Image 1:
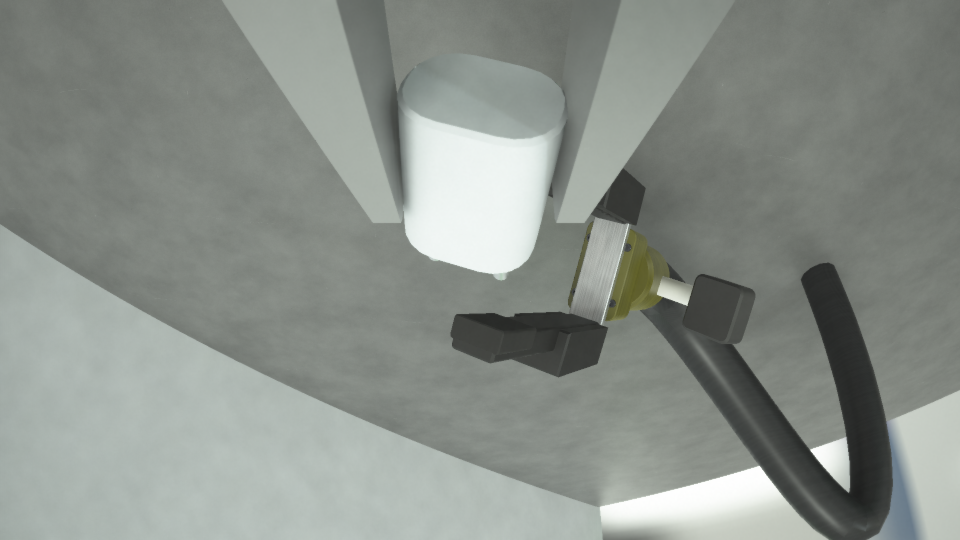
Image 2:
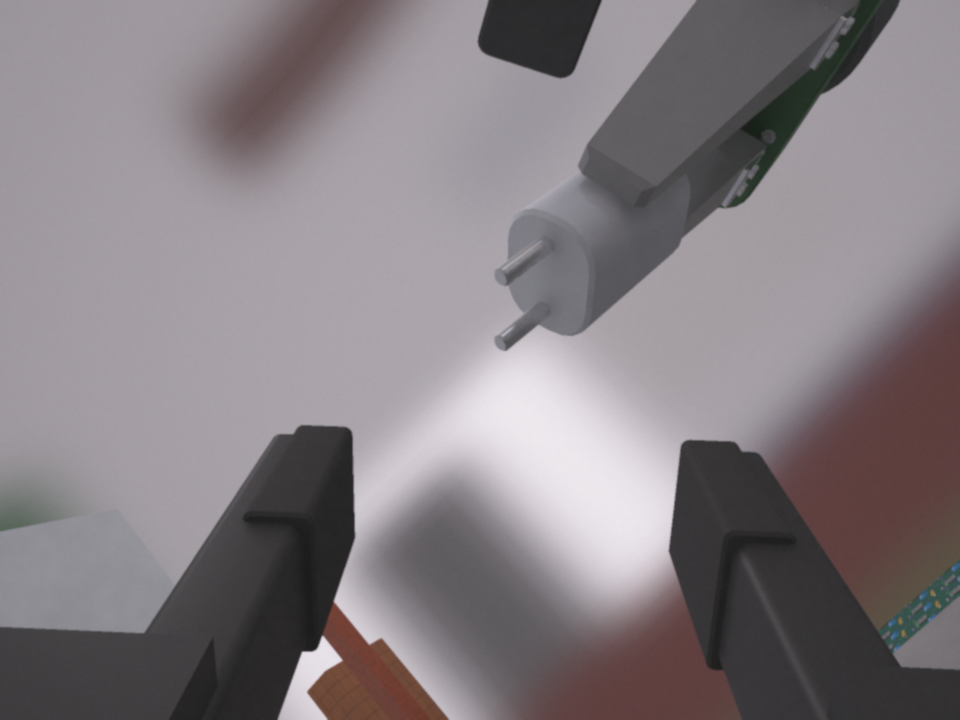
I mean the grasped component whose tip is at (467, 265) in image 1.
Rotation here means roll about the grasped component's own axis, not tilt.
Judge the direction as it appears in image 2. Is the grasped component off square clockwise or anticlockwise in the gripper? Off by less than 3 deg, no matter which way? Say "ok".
Anticlockwise
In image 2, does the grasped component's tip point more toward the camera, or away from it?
Toward
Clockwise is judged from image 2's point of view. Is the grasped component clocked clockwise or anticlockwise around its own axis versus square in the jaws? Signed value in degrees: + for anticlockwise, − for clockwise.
+17
